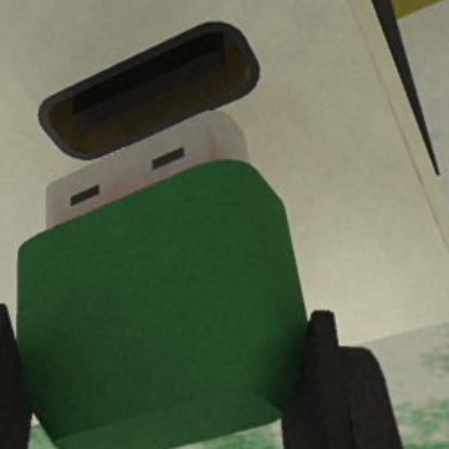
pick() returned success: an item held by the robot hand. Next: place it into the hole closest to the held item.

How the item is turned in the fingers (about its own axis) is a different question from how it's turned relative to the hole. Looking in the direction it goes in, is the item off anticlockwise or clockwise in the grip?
anticlockwise
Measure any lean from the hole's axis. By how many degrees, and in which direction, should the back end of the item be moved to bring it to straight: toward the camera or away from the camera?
9°, toward the camera
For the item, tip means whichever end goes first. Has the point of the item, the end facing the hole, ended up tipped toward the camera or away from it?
Toward the camera
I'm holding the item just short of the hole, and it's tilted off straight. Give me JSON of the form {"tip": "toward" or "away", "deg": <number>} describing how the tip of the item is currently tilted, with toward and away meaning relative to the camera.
{"tip": "toward", "deg": 9}
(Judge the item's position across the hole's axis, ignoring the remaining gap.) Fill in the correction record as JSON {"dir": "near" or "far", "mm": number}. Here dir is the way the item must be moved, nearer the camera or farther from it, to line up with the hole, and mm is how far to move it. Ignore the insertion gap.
{"dir": "near", "mm": 4.2}
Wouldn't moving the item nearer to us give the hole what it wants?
Yes
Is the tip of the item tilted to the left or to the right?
The tip is tilted to the left.
